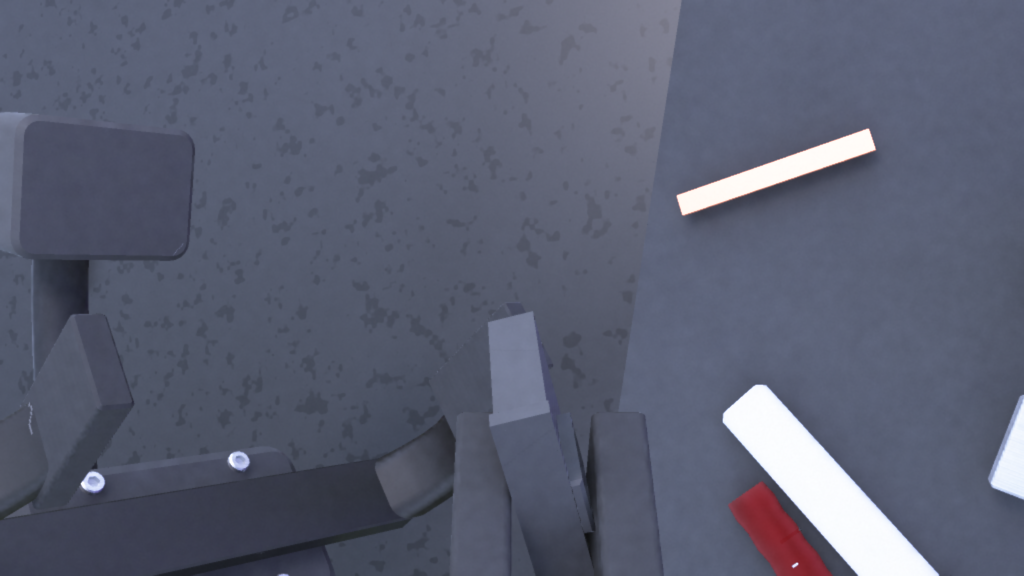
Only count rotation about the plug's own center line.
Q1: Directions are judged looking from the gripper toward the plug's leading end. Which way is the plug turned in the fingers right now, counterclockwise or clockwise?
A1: counterclockwise
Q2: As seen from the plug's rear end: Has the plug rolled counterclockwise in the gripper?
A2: yes
